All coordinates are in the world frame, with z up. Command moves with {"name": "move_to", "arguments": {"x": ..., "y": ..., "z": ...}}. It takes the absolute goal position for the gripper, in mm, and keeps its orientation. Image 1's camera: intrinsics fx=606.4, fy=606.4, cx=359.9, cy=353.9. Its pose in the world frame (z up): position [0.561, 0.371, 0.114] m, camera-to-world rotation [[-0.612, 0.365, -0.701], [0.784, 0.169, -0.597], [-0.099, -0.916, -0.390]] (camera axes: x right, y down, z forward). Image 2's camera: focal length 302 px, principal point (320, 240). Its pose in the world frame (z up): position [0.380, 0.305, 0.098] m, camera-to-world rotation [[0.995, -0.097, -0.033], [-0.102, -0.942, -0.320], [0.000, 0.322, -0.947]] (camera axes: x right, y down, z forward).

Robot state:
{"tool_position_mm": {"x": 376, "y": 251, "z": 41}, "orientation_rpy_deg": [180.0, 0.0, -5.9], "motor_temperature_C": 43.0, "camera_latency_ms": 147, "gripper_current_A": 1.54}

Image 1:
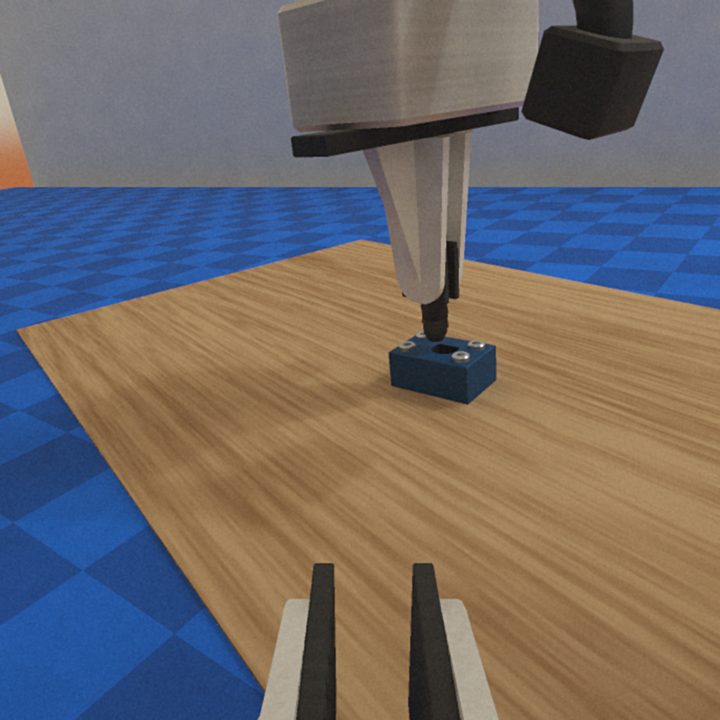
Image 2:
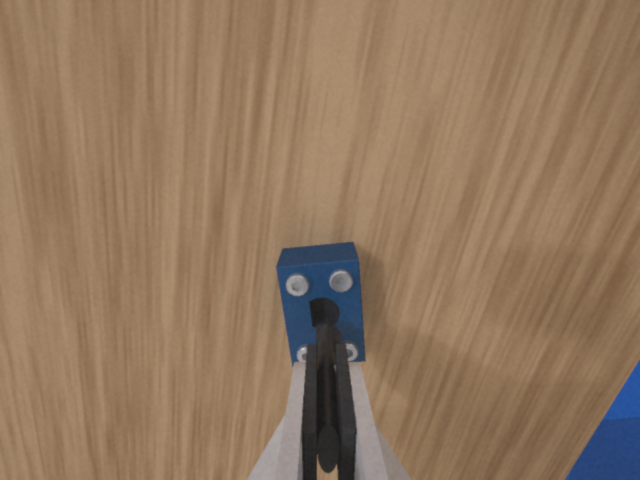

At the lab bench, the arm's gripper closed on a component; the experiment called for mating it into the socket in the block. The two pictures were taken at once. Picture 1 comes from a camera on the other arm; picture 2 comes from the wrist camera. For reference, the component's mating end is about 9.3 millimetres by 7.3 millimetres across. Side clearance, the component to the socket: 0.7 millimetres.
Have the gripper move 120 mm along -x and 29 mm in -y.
{"name": "move_to", "arguments": {"x": 256, "y": 222, "z": 41}}
